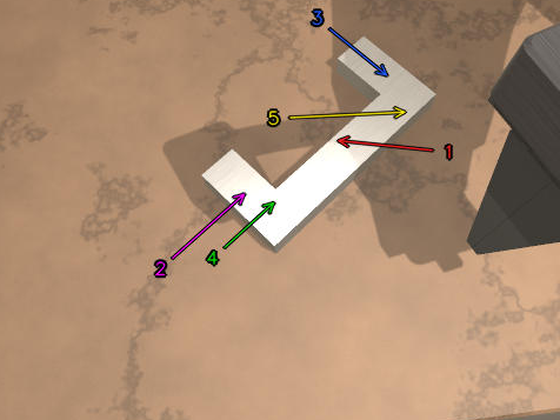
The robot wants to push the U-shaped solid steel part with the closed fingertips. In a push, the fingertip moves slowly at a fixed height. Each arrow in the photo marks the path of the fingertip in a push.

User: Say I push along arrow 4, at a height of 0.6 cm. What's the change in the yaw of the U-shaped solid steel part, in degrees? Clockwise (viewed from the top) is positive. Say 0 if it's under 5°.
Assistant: 0
